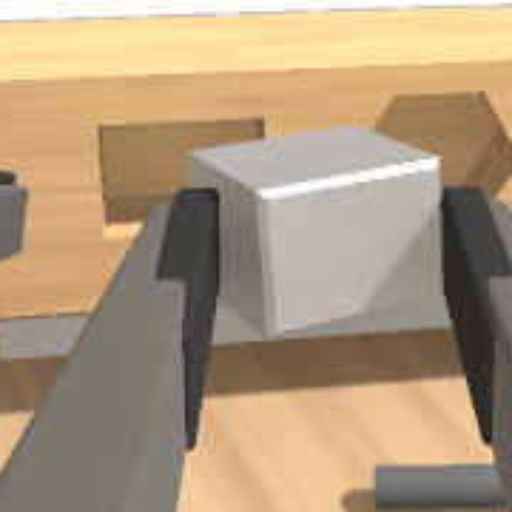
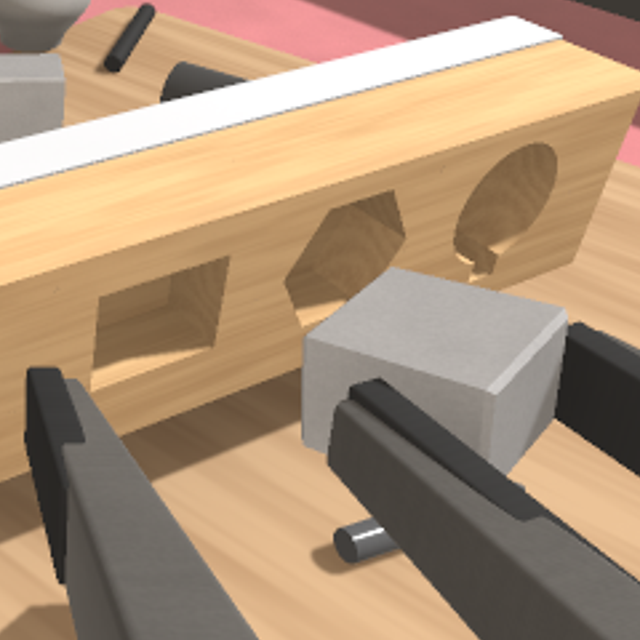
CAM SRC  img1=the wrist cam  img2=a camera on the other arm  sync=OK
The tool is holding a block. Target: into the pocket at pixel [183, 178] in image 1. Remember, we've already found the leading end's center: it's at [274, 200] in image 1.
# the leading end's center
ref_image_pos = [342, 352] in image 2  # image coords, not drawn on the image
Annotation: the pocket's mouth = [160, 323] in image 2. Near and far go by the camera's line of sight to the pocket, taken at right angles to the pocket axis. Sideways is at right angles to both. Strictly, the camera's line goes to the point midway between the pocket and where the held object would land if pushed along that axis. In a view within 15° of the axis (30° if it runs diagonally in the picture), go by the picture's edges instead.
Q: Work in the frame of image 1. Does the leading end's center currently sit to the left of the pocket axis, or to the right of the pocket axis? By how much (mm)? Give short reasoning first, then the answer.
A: Leading end at [274, 200], pocket at [183, 178]
Gap along the axis ≈ 27.7 mm
Pushed straight in, it lands at [256, 122]
Its miss has a component of 80.8 px to the right
Scale that way ≈ 6.27 px/mm
Offset = 80.8 / 6.27 = 12.9 mm
So: right, 12.9 mm
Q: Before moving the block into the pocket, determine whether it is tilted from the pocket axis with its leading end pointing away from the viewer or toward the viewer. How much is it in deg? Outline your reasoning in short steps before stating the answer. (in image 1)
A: Leading end at [274, 200]
20 mm back along its center line: [337, 236]
If it were straight, that would be at [291, 272]
The difference has a component of 23.2 px toward the viewer
At about 6.93 px/mm, that's 23.2 / 6.93 = 3.3 mm
Its tail end leans asin(3.3 / 20) = 9° that way, so its leading end points away from the viewer
So: away, 9 deg
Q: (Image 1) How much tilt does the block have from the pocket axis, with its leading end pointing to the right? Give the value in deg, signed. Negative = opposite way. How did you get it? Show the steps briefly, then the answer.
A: Leading end at [274, 200]
20 mm back along its center line: [337, 236]
If it were straight, that would be at [291, 272]
The difference has a component of 50.3 px to the right
At about 7.97 px/mm, that's 50.3 / 7.97 = 6.3 mm
Its tail end leans asin(6.3 / 20) = 18° that way, so its leading end points to the left
So: -18
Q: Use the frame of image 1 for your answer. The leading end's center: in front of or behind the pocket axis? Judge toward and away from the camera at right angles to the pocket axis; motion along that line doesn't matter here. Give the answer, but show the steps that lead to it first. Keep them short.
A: Image 1: leading end at [274, 200], pocket at [183, 178]
Image 2: leading end at [342, 352], pocket at [160, 323]
Let g be the gap along the axis, d the offset away from image 1's camera, and s the offset to the right in image 1
s ≈ 12.9 mm
In image 1 it looks 4.3 mm out along the axis: 0.44 g + 0.9 d - 0.06 s = 4.3
In image 2 it looks 22.4 mm out along the axis: 0.79 g + 0.51 d + 0.34 s = 22.4
Solving: g = 28.0 mm, d = -8.1 mm
So: in front
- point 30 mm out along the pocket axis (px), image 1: [192, 272]
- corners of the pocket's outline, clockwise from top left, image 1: [97, 125], [264, 117], [265, 228], [104, 238]
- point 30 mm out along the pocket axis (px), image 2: [279, 433]
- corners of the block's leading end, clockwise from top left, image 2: [302, 337], [382, 273], [377, 366], [300, 435]
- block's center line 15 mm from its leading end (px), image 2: [443, 383]
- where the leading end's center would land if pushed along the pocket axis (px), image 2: [224, 259]
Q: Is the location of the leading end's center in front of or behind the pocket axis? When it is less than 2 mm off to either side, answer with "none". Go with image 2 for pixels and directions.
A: none
